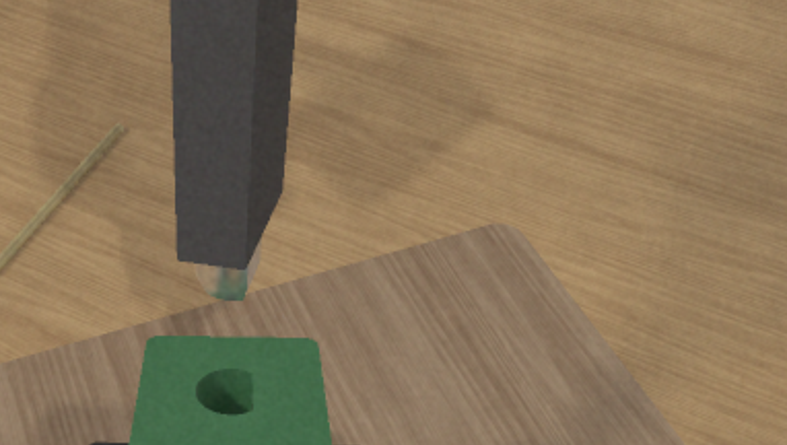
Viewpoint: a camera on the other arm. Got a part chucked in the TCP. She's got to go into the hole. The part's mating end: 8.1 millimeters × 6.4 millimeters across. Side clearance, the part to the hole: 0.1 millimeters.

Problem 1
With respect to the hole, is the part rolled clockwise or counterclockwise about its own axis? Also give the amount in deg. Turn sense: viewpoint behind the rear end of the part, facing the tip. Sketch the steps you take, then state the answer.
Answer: Across its tip, its midline runs from (209, 282) to (254, 288)
Matched to the hole, that would run from (209, 284) to (255, 286)
So it's rolled about 13° clockwise
Final answer: clockwise, 13°
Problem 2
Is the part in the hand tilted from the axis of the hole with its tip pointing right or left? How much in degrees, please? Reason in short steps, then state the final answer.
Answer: Tip at (232, 285)
20 mm back along its center line: (238, 85)
If it were straight, that would be at (235, 86)
The difference has a component of 3.6 px right
At about 11.24 px/mm, that's 3.6 / 11.24 = 0.3 mm
Its rear end leans asin(0.3 / 20) = 1° that way, so its tip points left
Final answer: left, 1°
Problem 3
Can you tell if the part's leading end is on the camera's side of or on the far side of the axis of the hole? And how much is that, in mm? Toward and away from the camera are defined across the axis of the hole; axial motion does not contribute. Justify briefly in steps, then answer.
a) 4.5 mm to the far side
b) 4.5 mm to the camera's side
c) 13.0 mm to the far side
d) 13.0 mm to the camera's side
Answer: Tip at (232, 285), hole at (231, 390)
Gap along the axis ≈ 11.1 mm
Pushed straight in, it lands at (231, 366)
Its miss has a component of 24.1 px away from the camera
Scale that way ≈ 5.31 px/mm
Offset = 24.1 / 5.31 = 4.5 mm
Final answer: a
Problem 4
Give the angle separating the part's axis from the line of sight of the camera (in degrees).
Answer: 61°
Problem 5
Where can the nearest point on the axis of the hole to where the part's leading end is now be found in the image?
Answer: (232, 308)
